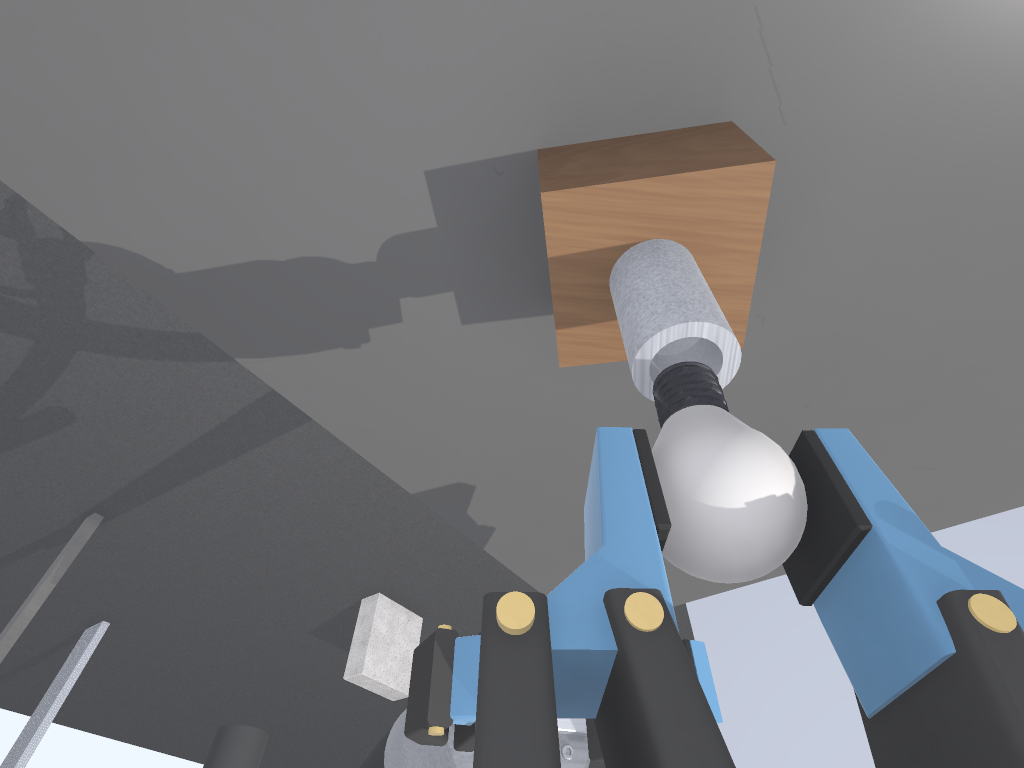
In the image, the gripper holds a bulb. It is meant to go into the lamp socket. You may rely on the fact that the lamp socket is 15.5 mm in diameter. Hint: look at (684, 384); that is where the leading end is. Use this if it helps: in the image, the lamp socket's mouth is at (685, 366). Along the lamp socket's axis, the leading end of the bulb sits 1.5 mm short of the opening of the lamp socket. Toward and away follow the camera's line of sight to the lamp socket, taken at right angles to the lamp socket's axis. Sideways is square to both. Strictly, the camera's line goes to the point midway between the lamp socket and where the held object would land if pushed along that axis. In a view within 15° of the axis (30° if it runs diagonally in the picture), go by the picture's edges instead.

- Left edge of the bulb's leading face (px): (654, 393)
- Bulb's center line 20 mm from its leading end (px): (704, 453)
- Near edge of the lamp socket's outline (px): (676, 340)
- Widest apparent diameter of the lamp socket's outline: 75 px
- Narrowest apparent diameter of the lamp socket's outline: 53 px
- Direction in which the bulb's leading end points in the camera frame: [0.06, -0.65, 0.76]
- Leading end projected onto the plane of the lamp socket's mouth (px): (682, 380)
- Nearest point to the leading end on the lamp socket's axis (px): (687, 370)
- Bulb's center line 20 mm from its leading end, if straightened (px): (709, 453)
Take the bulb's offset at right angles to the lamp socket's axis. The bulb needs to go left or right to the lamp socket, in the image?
Right
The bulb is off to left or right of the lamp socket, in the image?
Left
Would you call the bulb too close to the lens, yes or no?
No
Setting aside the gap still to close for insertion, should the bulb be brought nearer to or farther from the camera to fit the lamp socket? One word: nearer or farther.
nearer
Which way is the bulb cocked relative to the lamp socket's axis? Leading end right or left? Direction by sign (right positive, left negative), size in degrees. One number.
3
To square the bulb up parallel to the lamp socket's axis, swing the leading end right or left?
Left
